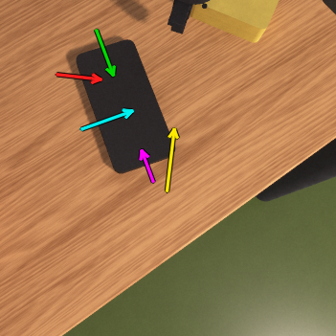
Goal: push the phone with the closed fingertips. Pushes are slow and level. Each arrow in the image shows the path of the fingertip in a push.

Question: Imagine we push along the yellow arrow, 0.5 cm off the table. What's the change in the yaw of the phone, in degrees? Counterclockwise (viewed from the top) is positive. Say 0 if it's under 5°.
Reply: 20
